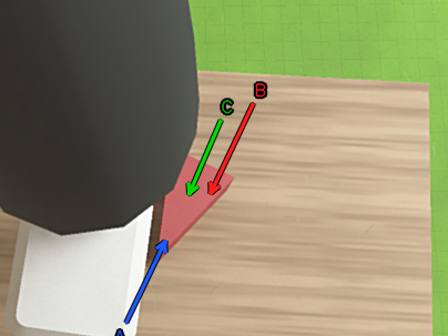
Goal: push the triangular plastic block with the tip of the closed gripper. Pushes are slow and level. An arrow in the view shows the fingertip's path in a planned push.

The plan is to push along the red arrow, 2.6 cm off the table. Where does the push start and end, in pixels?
From [252, 104] to [210, 192]

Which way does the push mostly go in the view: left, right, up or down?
down

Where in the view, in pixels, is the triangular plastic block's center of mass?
[186, 199]

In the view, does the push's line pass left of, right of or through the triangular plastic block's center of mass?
Right of it

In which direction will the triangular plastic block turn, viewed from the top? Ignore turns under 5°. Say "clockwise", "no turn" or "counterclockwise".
clockwise
